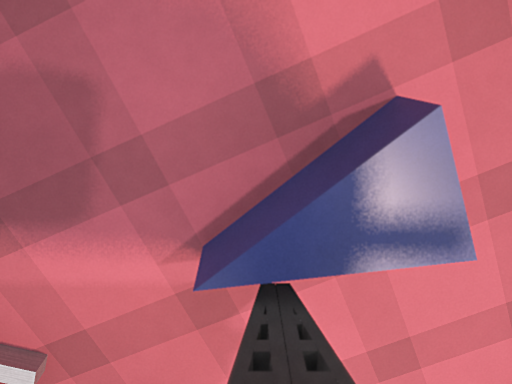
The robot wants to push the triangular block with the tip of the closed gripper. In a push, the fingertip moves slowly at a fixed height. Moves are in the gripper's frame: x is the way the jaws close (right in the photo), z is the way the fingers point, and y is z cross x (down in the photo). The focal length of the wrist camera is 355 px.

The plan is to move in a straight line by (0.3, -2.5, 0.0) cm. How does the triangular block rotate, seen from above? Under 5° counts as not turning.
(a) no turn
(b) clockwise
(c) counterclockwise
b

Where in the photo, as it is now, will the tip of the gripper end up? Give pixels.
(289, 217)

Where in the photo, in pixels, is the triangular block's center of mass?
(352, 206)
